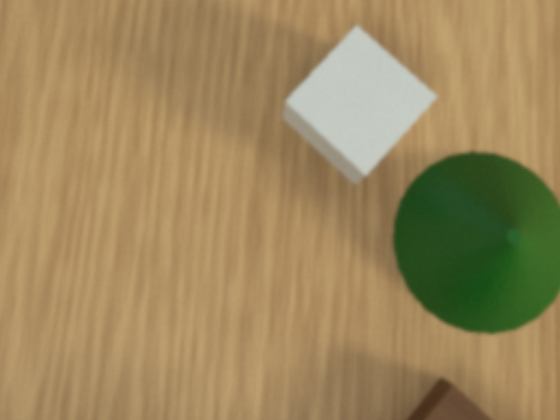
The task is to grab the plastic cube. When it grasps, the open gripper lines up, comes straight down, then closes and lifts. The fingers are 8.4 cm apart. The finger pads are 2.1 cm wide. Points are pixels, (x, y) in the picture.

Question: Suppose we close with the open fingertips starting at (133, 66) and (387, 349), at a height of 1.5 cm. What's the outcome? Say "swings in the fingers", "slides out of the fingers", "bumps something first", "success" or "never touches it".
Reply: never touches it
